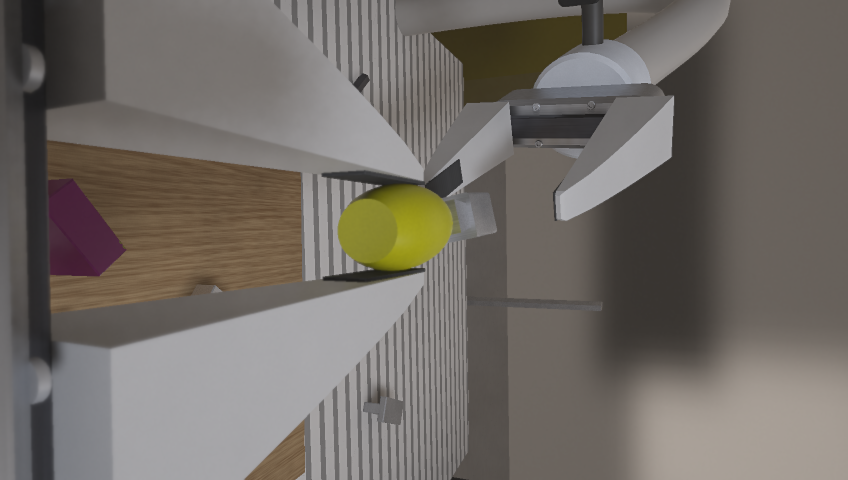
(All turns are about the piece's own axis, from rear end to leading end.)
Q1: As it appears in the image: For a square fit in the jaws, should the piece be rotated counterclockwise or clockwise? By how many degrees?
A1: clockwise, 11°
